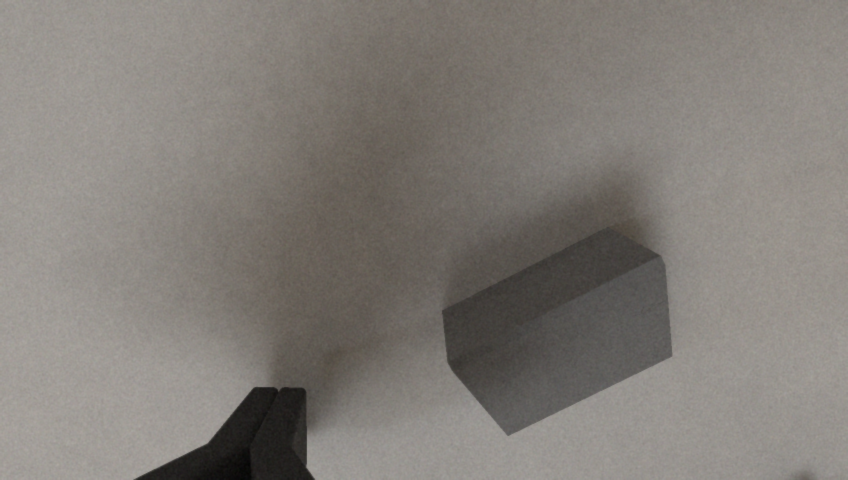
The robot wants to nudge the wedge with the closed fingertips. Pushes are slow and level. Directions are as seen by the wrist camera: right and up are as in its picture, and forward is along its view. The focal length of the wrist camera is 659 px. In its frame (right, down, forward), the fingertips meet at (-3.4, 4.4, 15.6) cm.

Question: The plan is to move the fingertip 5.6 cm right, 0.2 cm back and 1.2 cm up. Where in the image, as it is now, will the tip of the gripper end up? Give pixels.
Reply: (517, 376)

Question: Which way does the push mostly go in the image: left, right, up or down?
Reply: right

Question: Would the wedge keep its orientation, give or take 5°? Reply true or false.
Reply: false
